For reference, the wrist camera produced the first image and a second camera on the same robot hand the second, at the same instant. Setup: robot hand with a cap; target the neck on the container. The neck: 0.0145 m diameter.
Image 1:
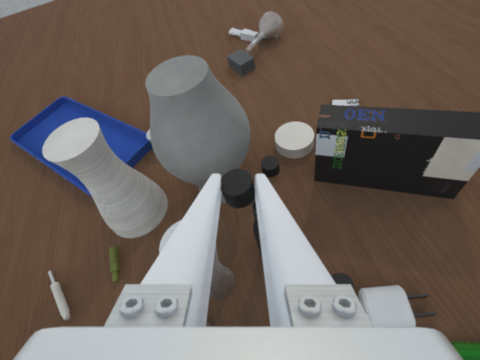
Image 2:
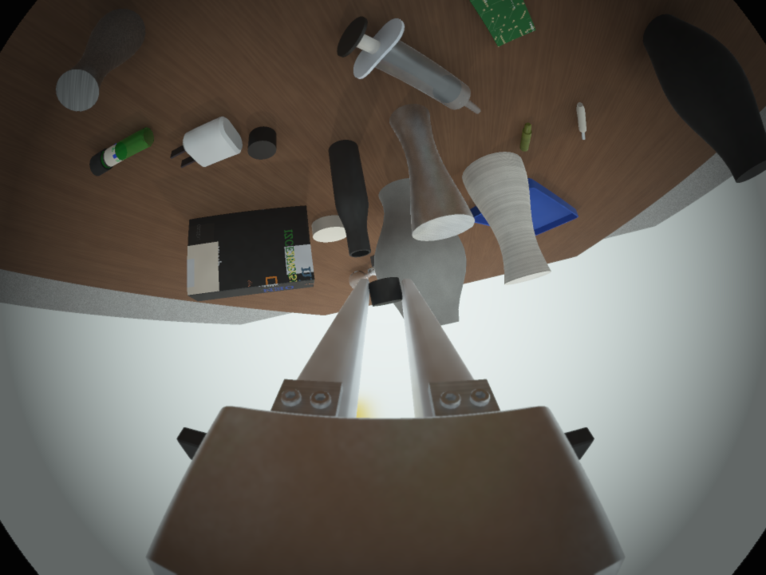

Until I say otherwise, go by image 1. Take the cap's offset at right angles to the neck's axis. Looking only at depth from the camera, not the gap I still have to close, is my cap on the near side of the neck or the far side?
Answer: It's on the near side.
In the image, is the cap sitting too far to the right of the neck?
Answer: No
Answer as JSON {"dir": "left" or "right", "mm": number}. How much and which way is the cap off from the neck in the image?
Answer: {"dir": "left", "mm": 12}
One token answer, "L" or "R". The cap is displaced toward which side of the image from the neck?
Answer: L
